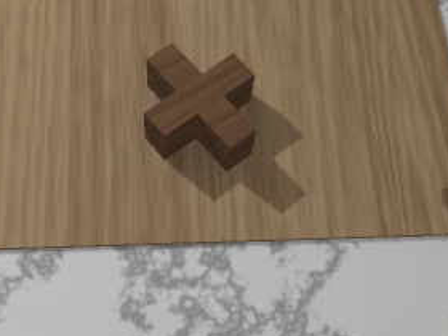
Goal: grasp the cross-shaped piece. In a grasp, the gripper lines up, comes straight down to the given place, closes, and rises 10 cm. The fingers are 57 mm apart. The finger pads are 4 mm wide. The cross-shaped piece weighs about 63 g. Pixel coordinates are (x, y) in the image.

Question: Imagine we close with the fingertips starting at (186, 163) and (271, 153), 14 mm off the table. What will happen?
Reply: It slips out as the fingers close.
